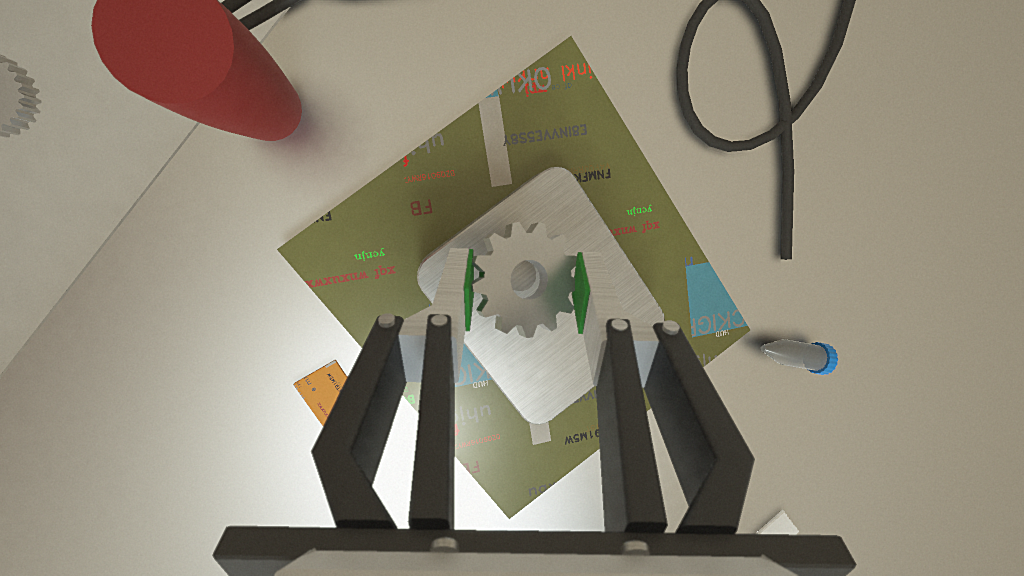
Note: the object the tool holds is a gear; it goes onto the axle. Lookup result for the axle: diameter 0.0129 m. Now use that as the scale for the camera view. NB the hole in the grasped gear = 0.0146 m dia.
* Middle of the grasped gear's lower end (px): (522, 279)
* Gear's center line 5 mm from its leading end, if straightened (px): (524, 280)
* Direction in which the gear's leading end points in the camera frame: [-0.32, -0.04, 0.95]
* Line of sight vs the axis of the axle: 13°
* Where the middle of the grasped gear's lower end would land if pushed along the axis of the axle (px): (517, 276)
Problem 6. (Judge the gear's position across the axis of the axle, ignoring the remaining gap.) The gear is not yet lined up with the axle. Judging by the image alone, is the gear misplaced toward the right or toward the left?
Toward the left
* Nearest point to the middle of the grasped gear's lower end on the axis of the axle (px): (525, 278)
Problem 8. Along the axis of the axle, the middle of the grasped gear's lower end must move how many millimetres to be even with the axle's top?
Unclear from nearly end-on: probably 6 to 25 mm. A side view would settle it.
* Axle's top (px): (520, 275)
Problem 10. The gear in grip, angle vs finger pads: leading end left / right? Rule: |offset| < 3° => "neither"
Left
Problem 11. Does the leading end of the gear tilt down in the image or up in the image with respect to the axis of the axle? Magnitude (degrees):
Down, 5°
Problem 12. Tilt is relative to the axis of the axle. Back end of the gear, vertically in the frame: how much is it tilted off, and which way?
5°, up
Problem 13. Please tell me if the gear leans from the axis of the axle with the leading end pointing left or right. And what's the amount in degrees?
Left, 9°
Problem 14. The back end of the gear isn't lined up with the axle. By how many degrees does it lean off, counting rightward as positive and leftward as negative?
+9°
